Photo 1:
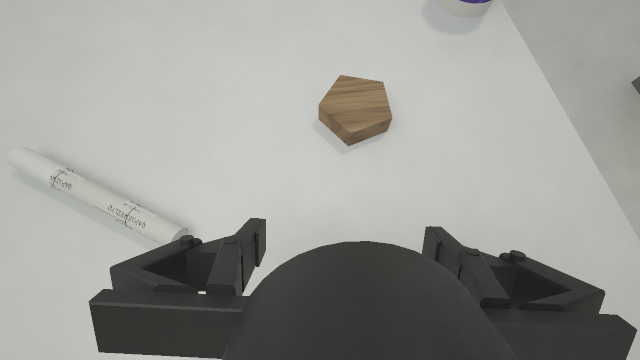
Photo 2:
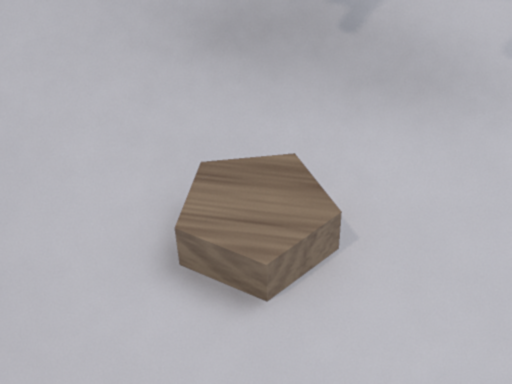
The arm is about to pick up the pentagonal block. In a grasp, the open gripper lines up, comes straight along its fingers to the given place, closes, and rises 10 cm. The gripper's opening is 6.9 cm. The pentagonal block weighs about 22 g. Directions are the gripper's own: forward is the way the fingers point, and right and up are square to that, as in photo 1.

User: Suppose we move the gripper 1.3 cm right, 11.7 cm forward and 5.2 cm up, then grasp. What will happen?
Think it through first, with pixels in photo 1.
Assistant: Open fingertips: [313, 108] and [401, 111]
Their height above the table: 1.1 cm
Way in: clear.
The fingers overlap it by 1.6 cm from their tips.
Width at the pads: 5.4 cm
Once gripped, the pads press on it head-on.
Weight: about 22 g
Center of mass: [355, 109]
The pads can hold that.
Answer: It's held firmly, and lifts cleanly.
